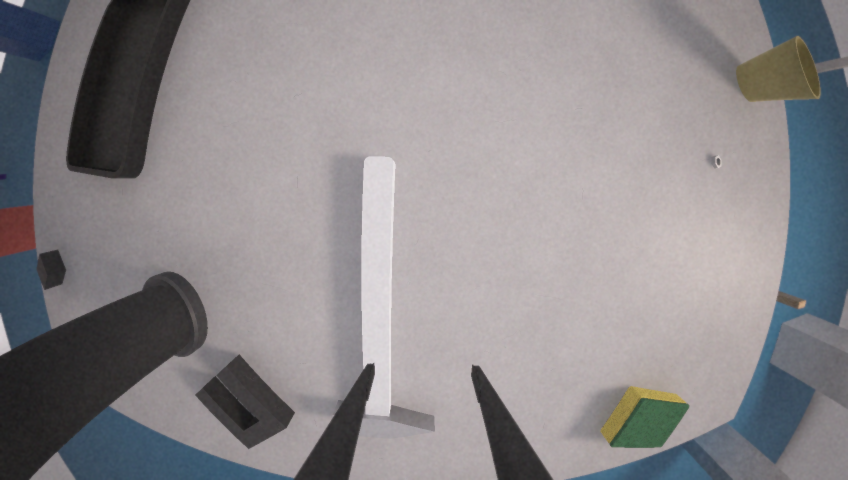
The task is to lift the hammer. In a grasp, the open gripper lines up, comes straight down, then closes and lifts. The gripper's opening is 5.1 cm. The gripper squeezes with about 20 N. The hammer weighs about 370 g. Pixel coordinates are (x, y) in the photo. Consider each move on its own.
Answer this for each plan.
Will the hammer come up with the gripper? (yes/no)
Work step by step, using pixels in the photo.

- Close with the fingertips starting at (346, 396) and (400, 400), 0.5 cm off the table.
Way in: clear.
The fingers overlap it by 1.3 cm from their tips.
Width at the pads: 2.1 cm
Once gripped, the pads press on it head-on.
Weight: about 370 g
Center of mass: (375, 407), 0.5 cm horizontally from the middle of where it's gripped
The pads can hold that.
Answer: yes

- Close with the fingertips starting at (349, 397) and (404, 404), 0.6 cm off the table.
Way in: clear.
The fingers overlap it by 1.2 cm from their tips.
Width at the pads: 2.1 cm
Once gripped, the pads press on it head-on.
Weight: about 370 g
Center of mass: (375, 407), 0.4 cm horizontally from the middle of where it's gripped
The pads can hold that.
Answer: yes
